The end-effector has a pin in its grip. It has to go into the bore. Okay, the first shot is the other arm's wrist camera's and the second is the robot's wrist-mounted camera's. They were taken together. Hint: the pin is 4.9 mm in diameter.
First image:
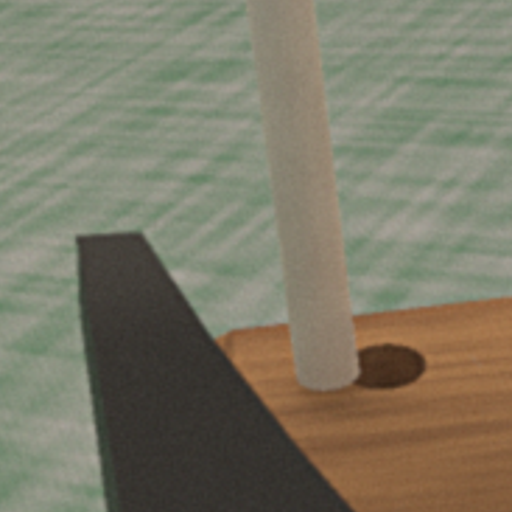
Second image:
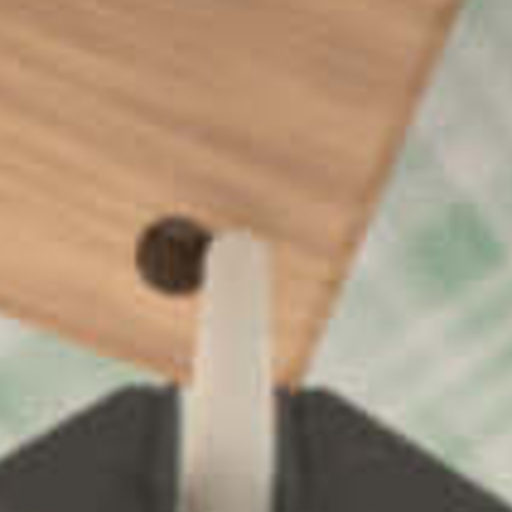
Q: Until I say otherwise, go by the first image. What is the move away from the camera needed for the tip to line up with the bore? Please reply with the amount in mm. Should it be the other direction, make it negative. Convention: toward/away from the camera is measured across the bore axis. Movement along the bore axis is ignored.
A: +1.9
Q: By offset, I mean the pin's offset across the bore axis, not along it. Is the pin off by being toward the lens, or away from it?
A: Toward the lens, 1.9 mm.
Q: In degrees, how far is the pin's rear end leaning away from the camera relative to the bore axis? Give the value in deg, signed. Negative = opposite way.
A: +2.6
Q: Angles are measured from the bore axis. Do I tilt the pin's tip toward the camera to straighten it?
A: No.
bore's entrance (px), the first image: (384, 366)
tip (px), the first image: (327, 373)
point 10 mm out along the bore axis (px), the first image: (373, 256)
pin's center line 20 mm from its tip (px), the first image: (297, 140)
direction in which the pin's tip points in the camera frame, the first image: [0.16, 0.93, 0.33]
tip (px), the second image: (237, 261)
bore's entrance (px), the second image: (176, 256)
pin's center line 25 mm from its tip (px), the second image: (233, 346)
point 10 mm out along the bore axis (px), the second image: (172, 281)
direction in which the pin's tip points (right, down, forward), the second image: [0.00, -0.37, 0.93]
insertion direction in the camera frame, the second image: [-0.01, -0.33, 0.94]
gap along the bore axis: 1.0 mm
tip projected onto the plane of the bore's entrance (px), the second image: (237, 259)
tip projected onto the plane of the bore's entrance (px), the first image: (328, 384)
